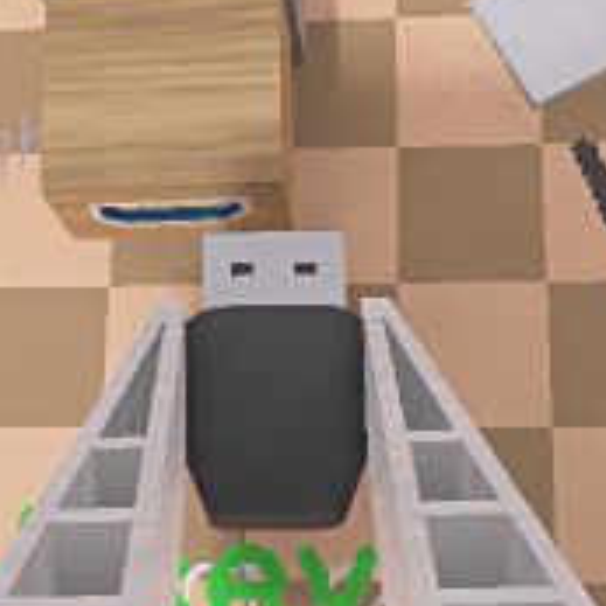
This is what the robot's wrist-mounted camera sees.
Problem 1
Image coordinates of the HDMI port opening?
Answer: [172, 212]

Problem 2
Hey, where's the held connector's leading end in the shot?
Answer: [273, 238]

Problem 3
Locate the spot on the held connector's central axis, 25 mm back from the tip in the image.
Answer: [276, 479]

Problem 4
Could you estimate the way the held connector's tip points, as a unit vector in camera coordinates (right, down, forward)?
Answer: [-0.01, -0.94, 0.35]

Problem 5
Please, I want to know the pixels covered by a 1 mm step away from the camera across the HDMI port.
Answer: 3.4

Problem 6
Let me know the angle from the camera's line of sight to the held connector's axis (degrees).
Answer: 66°

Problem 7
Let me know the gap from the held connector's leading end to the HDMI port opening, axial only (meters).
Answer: 0.0035 m

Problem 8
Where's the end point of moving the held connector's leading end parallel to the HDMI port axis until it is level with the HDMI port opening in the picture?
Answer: [273, 206]

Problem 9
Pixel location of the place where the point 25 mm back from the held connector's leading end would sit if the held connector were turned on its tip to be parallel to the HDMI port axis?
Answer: [277, 483]

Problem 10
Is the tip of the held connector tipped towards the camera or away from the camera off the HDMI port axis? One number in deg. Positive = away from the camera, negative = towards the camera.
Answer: 5

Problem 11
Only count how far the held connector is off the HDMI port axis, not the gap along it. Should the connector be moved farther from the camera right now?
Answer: Yes

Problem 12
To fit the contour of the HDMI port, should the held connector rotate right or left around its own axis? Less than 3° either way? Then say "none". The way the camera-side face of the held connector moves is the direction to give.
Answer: Left

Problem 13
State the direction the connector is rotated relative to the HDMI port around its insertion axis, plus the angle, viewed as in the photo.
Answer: clockwise, 5°
